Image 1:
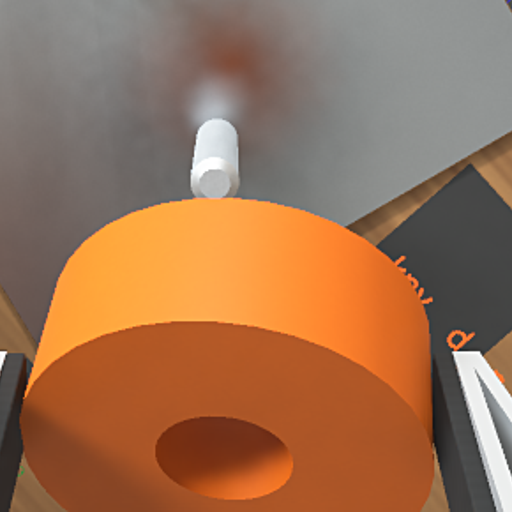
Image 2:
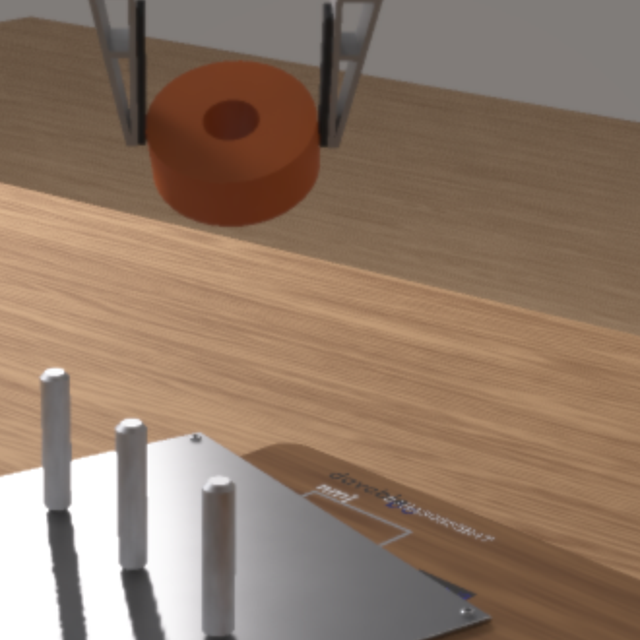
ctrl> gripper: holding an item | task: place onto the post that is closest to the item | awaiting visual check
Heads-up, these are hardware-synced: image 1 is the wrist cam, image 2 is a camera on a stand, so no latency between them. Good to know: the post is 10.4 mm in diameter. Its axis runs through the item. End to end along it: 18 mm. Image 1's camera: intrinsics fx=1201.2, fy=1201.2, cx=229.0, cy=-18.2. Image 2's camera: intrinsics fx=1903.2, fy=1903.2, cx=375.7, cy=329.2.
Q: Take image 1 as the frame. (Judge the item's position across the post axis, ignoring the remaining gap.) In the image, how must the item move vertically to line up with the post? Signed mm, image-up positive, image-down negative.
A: -2.9 mm
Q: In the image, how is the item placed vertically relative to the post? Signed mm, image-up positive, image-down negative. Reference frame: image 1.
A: +2.9 mm
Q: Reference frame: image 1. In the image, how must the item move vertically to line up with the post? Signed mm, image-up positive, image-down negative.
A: -2.9 mm
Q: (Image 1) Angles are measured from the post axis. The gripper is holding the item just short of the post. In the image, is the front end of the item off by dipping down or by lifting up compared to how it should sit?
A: up
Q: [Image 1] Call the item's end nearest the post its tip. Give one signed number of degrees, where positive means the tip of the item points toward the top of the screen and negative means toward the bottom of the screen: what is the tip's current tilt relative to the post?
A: 31
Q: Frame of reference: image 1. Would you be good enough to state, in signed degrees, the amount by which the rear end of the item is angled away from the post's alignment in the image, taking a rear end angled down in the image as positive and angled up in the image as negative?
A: +31°
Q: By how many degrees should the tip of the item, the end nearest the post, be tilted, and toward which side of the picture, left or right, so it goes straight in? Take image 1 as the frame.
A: 6° to the left
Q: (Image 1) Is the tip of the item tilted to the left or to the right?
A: The tip is tilted to the right.
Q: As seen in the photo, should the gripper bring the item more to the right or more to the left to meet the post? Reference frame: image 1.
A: It should bring it more to the left.
